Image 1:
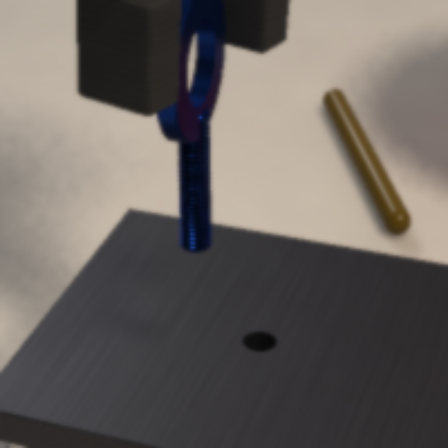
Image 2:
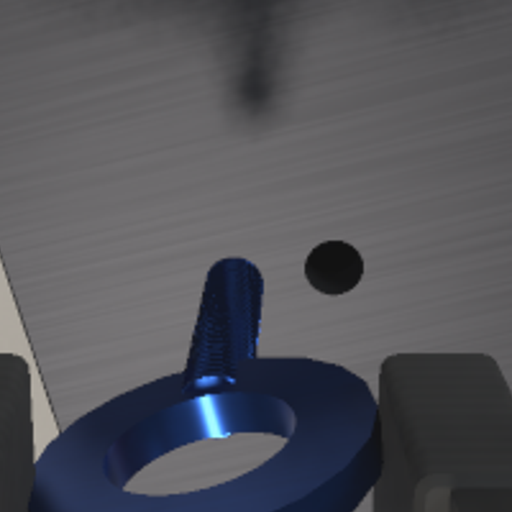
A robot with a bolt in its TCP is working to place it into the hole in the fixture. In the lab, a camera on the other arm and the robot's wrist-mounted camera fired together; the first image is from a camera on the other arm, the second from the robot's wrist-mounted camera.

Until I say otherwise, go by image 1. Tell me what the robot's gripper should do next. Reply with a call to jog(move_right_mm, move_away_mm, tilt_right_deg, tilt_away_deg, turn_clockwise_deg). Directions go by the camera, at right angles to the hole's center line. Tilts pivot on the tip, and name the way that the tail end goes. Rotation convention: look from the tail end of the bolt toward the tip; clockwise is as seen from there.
jog(10.8, 4.6, 2, 2, 0)
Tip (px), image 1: (196, 244)
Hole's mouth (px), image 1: (259, 341)
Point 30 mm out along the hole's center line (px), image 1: (268, 180)
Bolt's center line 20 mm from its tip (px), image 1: (193, 126)
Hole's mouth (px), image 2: (334, 268)
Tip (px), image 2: (234, 283)
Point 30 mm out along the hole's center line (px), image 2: (354, 407)
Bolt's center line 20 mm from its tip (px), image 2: (216, 390)
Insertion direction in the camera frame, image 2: [0.04, -0.36, 0.93]
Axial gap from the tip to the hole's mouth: 21.1 mm
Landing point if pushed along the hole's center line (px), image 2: (238, 202)
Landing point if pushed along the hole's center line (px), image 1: (194, 355)
